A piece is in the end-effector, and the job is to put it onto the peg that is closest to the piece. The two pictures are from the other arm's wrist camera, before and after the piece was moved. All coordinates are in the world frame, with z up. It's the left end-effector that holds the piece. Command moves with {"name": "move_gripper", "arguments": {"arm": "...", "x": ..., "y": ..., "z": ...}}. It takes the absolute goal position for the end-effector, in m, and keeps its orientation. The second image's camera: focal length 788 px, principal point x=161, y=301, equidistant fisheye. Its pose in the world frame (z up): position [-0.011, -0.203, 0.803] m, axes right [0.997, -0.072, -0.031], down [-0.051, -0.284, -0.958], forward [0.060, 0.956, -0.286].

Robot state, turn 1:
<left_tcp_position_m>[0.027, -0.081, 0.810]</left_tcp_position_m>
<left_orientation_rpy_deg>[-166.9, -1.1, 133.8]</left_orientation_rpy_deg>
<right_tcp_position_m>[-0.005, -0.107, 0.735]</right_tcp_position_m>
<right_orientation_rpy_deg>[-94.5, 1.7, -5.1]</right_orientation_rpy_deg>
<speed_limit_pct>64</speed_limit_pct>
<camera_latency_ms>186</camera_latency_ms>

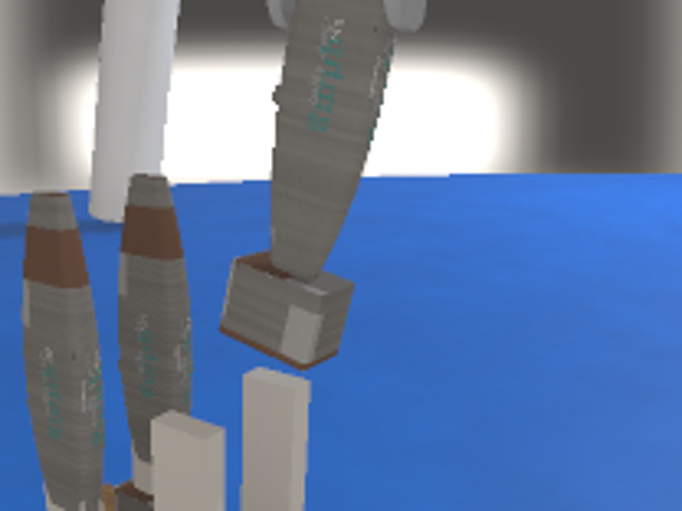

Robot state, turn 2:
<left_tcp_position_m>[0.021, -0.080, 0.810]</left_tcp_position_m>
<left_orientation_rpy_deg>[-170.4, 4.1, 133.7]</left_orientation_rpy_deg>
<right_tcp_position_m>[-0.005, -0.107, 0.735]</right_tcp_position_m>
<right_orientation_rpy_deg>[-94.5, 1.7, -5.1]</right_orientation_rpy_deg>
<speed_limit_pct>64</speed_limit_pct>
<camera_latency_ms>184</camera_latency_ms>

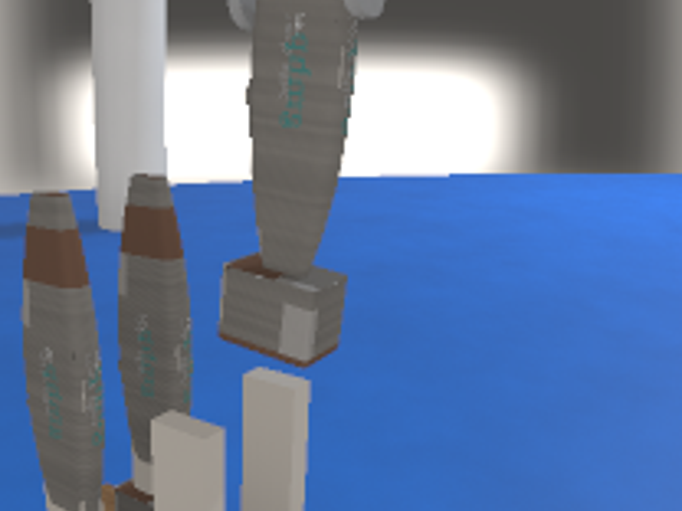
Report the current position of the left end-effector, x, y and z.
[0.021, -0.080, 0.810]
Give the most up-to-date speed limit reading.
64%
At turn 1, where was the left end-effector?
[0.027, -0.081, 0.810]
